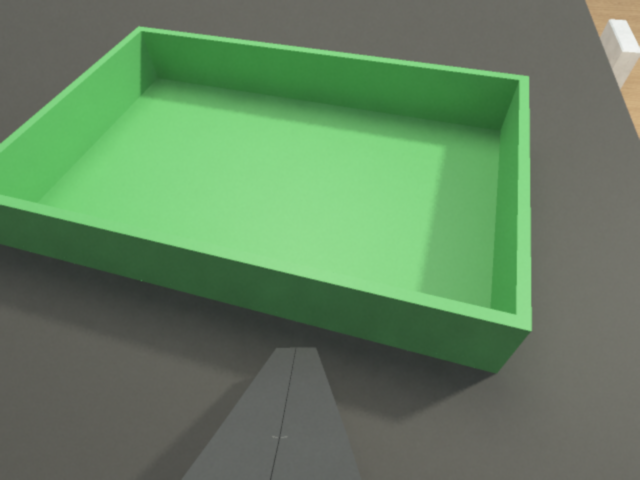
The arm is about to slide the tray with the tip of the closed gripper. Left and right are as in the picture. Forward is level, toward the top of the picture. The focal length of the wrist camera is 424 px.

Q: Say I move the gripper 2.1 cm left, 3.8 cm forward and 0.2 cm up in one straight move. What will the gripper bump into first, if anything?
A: The tray

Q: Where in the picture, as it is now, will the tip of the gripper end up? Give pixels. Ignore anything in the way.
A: (243, 261)

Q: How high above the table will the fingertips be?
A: 1.0 cm

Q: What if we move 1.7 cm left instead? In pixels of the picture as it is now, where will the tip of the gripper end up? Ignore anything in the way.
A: (244, 361)
